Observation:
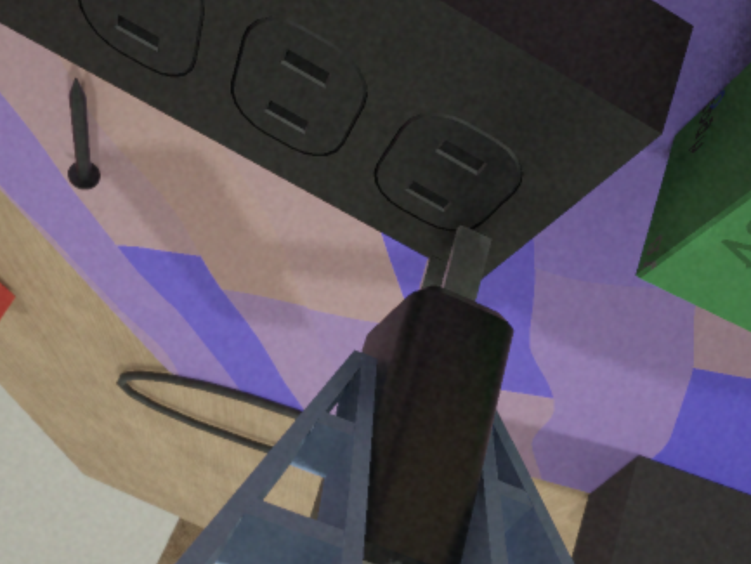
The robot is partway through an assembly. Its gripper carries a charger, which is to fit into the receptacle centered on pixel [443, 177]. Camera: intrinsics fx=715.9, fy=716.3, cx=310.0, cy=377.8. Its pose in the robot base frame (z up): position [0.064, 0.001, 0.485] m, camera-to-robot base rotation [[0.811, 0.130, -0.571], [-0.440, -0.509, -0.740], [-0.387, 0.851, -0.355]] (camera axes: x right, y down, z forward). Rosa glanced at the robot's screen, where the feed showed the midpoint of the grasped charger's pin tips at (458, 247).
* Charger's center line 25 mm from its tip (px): (426, 364)
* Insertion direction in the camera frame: [0.39, -0.85, 0.36]
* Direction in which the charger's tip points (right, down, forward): [0.30, -0.89, 0.35]
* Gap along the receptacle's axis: 1.7 mm
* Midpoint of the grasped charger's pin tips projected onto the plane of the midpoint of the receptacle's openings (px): (461, 240)
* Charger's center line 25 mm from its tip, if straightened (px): (414, 358)
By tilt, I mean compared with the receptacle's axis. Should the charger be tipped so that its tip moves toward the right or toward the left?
Its tip should move toward the right.
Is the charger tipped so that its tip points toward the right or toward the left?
Its tip points toward the left.
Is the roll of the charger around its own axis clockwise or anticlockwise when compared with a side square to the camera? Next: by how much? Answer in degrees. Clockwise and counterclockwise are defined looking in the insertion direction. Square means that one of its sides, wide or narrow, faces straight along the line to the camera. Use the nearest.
19 degrees clockwise
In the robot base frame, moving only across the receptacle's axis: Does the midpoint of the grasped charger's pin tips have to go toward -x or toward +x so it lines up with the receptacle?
+x
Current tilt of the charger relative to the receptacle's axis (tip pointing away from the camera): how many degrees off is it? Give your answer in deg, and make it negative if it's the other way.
-1
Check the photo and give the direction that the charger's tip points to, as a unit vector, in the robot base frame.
[-0.07, 0.07, -1.00]
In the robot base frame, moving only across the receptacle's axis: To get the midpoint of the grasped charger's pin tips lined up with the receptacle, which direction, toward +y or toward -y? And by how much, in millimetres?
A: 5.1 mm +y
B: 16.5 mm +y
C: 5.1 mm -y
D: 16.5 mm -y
B
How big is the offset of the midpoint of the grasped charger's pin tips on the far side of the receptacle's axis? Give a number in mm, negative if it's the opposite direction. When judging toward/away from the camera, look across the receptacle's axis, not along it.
14.9
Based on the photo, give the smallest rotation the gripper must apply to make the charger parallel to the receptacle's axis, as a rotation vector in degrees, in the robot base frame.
[-4, -4, 0]
